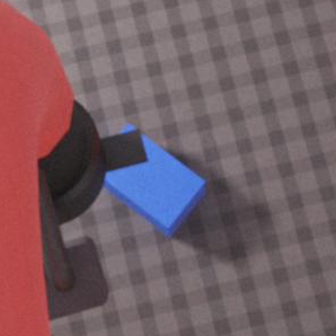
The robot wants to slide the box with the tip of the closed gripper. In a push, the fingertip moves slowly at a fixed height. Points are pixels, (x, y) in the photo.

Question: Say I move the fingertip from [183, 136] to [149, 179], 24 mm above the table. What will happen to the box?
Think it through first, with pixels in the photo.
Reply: In the photo, it goes mostly down.
The center of mass is at [149, 181].
The push's line passes through the center of mass.
Pushing down, through the center of mass, slides it with almost no turn.
Answer: It slides along with almost no turn.
